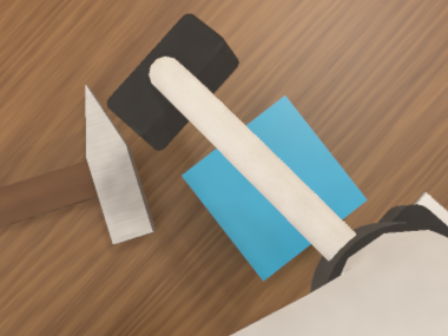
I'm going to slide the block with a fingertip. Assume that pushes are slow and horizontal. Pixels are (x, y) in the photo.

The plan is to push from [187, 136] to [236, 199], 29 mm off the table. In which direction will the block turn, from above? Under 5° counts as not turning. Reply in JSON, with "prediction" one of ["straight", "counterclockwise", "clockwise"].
{"prediction": "counterclockwise"}

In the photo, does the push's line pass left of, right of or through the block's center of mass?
Left of it

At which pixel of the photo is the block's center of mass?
[271, 189]

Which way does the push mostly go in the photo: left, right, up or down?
down
